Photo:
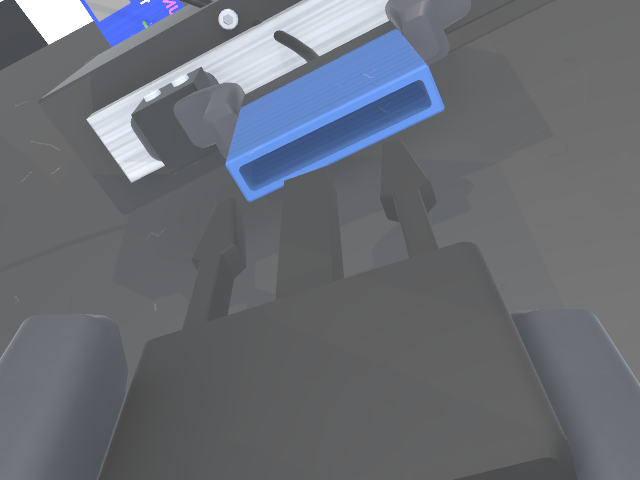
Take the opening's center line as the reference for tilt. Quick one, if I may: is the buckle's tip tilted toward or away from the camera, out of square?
Toward

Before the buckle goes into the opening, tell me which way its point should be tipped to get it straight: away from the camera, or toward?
Away

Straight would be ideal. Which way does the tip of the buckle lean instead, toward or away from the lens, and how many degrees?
Toward the lens, 3°

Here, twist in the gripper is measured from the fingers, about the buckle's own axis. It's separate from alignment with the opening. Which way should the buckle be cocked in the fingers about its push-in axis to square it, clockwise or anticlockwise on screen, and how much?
clockwise, 21°

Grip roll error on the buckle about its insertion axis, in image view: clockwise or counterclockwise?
counterclockwise

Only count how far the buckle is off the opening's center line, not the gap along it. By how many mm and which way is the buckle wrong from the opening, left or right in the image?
4 mm left

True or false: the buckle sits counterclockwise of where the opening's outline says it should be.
False.

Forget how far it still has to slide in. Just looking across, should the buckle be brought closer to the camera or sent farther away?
closer

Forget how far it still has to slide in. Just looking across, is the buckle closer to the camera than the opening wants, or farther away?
farther away
